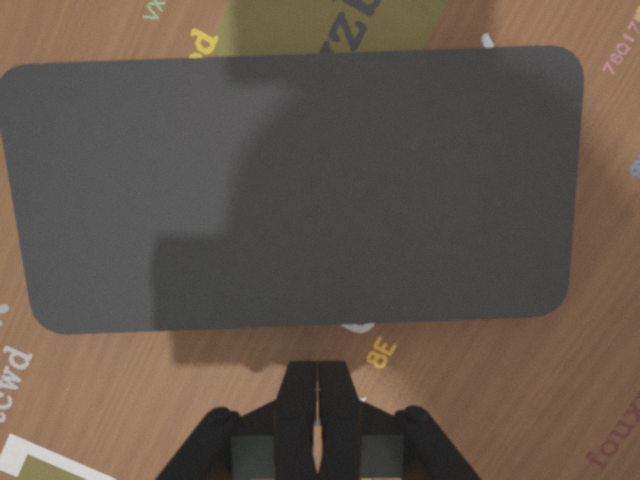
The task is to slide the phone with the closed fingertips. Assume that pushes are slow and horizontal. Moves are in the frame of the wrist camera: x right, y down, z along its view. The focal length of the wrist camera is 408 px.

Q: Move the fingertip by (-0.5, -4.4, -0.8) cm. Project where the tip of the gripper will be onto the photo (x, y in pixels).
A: (297, 225)

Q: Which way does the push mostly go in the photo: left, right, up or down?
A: up

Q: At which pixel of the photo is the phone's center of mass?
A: (296, 197)

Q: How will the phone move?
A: It slides along with almost no turn.
